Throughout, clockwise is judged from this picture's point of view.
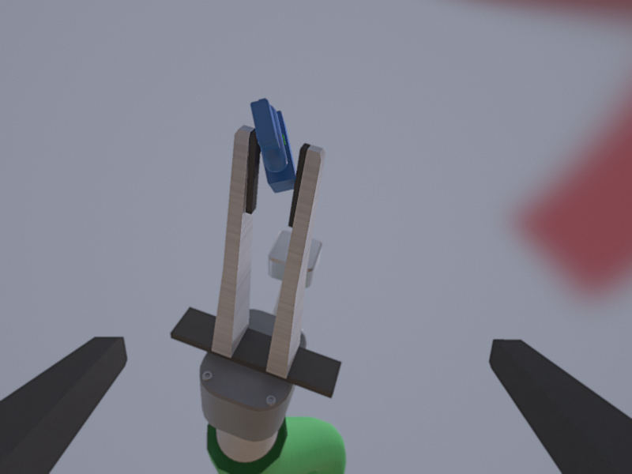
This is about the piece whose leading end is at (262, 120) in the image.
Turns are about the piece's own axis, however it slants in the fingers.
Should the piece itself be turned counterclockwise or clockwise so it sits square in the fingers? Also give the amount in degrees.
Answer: clockwise, 31 deg
